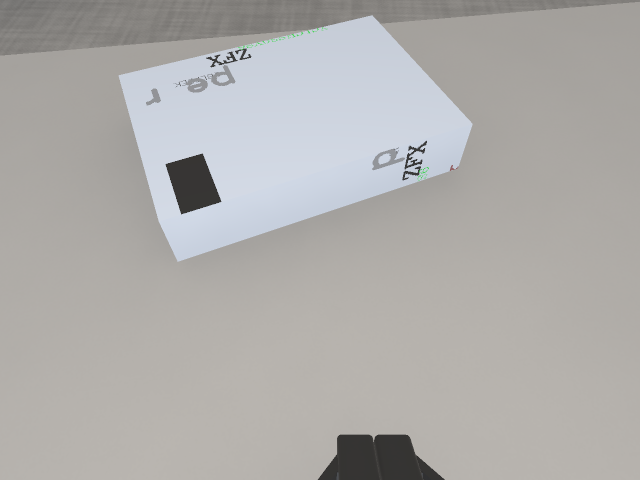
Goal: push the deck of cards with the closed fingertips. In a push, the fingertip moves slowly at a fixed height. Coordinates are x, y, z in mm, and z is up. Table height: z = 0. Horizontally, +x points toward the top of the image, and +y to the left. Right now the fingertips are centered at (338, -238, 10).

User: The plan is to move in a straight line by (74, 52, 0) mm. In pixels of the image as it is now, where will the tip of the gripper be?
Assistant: (181, 184)

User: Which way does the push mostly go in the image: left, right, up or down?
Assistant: up

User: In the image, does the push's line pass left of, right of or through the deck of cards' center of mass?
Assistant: Left of it

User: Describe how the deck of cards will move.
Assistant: It slides, and turns clockwise by about 20° (seen from above).
